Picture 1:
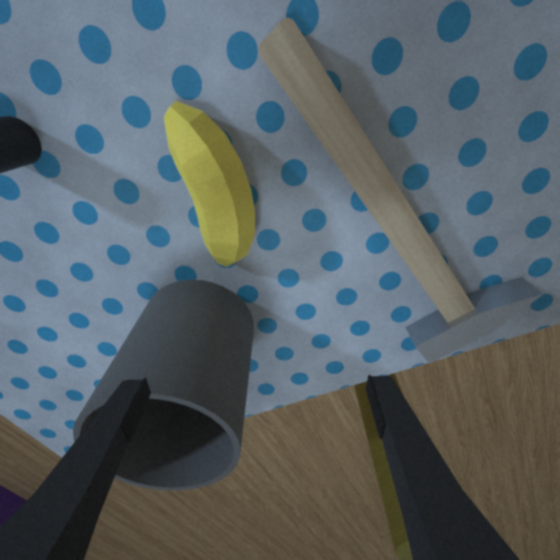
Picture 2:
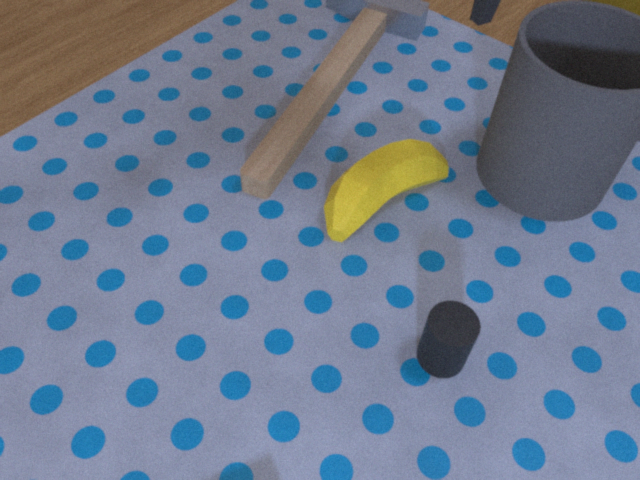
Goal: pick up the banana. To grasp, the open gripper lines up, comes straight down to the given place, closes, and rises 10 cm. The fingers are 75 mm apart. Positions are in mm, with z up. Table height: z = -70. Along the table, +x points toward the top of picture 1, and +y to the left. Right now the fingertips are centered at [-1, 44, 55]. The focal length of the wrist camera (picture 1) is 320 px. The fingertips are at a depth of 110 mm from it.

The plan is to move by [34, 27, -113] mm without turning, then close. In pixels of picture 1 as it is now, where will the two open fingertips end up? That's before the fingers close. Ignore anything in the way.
[158, 194] and [284, 191]

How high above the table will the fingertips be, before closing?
12 mm

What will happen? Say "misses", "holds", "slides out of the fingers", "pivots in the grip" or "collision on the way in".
holds

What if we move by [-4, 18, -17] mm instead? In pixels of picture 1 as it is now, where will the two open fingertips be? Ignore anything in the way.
[120, 358] and [309, 355]

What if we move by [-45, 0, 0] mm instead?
[171, 459] and [351, 457]

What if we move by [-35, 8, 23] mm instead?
[125, 507] and [345, 505]

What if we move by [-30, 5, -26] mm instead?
[171, 385] and [333, 383]

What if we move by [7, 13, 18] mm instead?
[78, 416] and [340, 412]

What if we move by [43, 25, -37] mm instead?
[94, 228] and [293, 224]

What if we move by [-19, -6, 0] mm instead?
[174, 420] and [374, 417]
